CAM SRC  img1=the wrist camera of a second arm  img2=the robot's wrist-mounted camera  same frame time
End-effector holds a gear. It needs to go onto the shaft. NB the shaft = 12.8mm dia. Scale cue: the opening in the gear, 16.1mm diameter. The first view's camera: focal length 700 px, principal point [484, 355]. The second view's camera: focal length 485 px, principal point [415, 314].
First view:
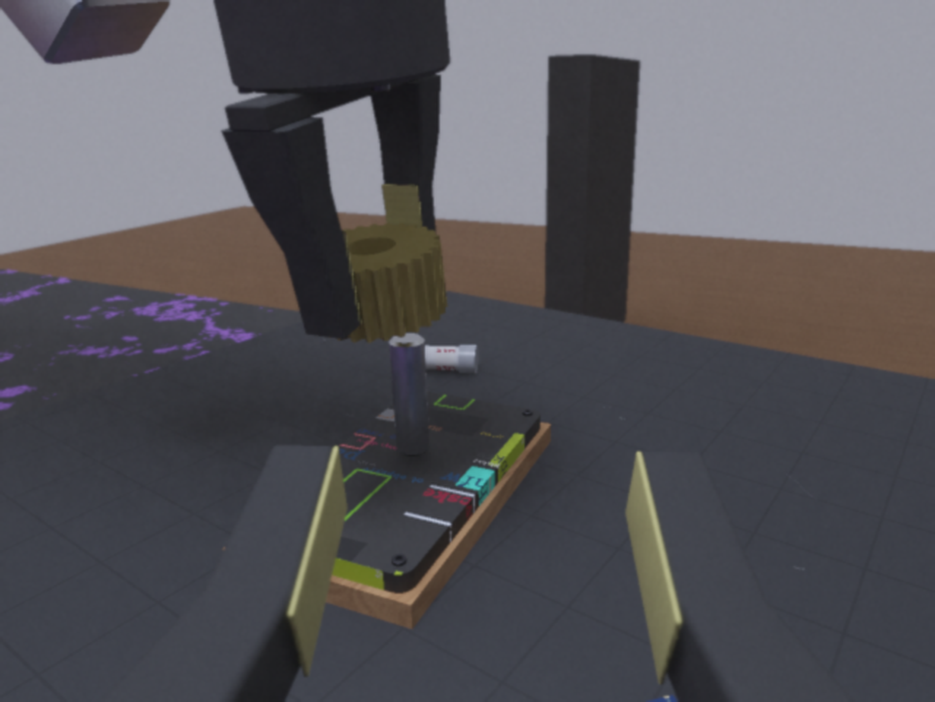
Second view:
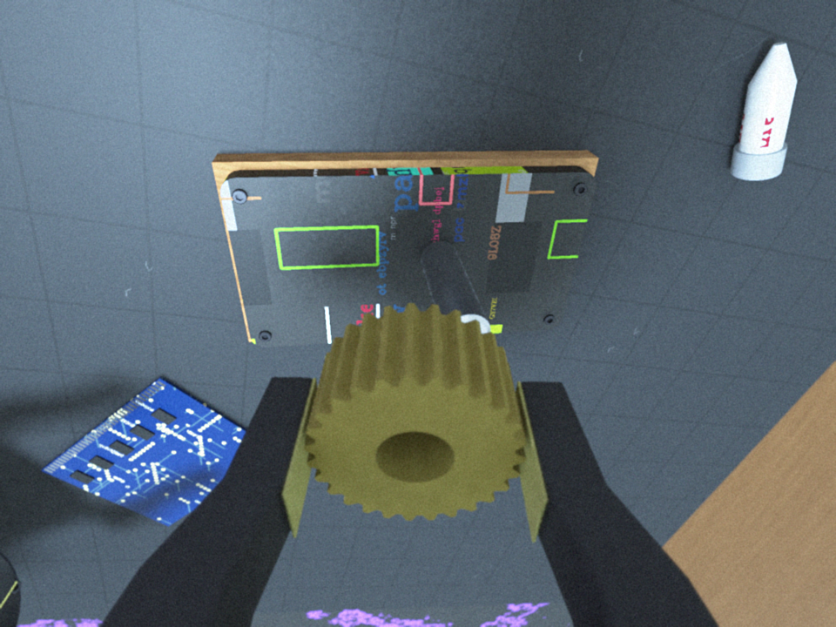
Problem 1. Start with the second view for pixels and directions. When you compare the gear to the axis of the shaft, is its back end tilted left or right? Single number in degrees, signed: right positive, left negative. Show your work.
Leading end at [416, 379]
20 mm back along its center line: [415, 446]
If it were straight, that would be at [430, 445]
The difference has a component of 14.5 px left
At about 4.81 px/mm, that's 14.5 / 4.81 = 3.0 mm
Its back end leans asin(3.0 / 20) = 9° that way, so its leading end points right
So: -9
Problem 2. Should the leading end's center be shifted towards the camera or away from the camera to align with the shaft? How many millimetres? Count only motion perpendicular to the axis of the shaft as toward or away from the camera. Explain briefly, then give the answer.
The second view: leading end at [416, 379], shaft at [468, 336]
The first view: leading end at [380, 311], shaft at [406, 337]
Let g be the gap along the axis, d the offset away from the second view's camera, and s the offset to the right in the second view
s ≈ -15.8 mm
In the second view it looks 5.3 mm out along the axis: 0.65 g + 0.76 d + 0.07 s = 5.3
In the first view it looks 9.4 mm out along the axis: 0.95 g - 0.08 d + 0.31 s = 9.4
Solving: g = 14.7 mm, d = -4.1 mm
So: Away, 4.1 mm
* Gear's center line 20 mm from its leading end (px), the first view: [372, 254]
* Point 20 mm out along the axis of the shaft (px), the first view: [403, 284]
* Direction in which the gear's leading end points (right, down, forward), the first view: [0.07, 0.87, 0.48]
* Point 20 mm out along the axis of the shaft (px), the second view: [488, 388]
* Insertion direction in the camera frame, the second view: [-0.14, -0.57, 0.81]
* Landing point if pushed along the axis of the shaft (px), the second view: [408, 341]
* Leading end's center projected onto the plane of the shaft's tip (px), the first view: [383, 352]
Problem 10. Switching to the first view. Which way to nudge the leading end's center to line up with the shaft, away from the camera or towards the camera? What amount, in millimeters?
Away, 14.1 mm
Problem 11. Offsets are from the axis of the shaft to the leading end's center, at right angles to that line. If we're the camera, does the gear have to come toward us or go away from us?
away from us
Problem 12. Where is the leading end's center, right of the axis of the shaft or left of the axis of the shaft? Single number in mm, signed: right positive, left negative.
-8.2
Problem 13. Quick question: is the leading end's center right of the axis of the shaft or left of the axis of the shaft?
Left
